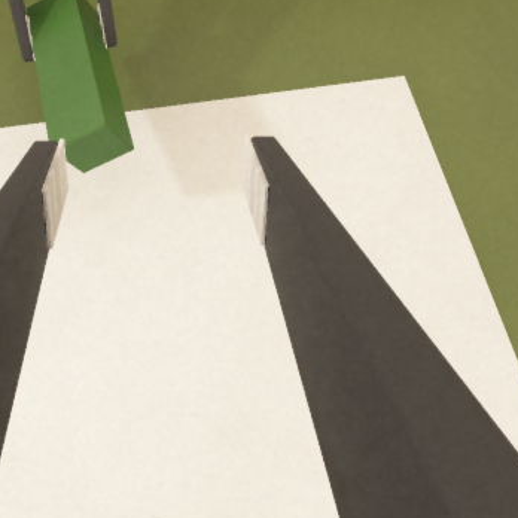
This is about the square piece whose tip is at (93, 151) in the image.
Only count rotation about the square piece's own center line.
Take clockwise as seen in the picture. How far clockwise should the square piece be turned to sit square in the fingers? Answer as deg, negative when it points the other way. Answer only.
24
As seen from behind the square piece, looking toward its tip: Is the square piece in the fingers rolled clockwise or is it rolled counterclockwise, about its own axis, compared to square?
clockwise
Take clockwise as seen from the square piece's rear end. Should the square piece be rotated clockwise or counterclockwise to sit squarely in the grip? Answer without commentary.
counterclockwise
